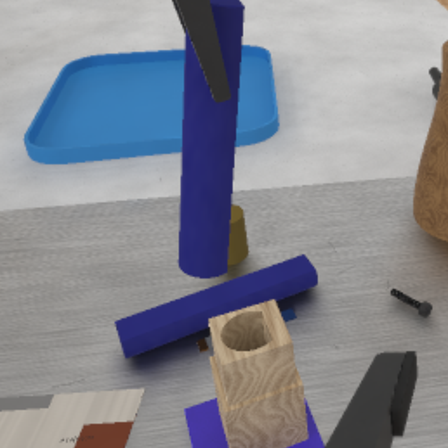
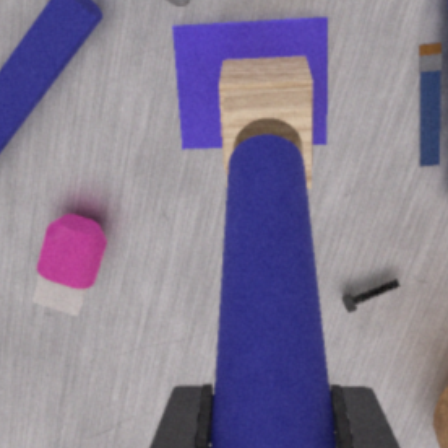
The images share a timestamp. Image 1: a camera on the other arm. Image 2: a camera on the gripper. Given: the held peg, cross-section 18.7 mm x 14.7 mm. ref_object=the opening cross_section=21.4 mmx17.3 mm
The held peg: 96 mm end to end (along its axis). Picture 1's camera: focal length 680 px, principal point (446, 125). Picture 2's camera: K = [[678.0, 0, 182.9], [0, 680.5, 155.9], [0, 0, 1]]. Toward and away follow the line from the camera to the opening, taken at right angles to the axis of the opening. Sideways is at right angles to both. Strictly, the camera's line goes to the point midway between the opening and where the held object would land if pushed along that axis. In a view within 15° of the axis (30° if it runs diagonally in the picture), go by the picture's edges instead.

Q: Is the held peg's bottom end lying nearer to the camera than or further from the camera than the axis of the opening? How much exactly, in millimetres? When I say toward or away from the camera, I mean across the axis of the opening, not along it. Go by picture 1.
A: 2 mm nearer
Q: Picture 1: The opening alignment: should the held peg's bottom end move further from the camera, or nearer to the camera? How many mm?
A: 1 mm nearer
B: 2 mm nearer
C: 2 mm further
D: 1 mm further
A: C
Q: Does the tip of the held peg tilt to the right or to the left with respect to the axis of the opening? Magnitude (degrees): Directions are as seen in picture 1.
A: 10° left
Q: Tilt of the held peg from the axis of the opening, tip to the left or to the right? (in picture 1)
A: Left
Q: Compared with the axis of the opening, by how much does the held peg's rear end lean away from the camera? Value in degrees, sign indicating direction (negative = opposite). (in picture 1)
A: 1
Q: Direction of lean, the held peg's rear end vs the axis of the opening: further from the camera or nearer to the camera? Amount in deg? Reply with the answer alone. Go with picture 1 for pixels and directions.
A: 1° further
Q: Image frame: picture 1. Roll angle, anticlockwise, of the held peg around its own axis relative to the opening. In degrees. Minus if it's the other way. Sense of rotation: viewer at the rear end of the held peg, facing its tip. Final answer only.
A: 0
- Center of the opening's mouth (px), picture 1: (249, 330)
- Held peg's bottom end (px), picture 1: (206, 262)
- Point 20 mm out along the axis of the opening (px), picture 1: (244, 290)
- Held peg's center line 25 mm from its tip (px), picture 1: (209, 202)
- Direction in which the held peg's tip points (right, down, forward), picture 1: [-0.18, 0.90, 0.39]
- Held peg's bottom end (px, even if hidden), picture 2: (266, 166)
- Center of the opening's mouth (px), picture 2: (267, 151)
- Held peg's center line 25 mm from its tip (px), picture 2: (267, 229)
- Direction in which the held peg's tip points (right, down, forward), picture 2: [0.09, -0.53, 0.84]
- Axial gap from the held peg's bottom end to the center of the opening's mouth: 38 mm
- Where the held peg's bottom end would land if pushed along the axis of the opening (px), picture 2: (264, 116)
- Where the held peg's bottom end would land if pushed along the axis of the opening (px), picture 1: (220, 341)
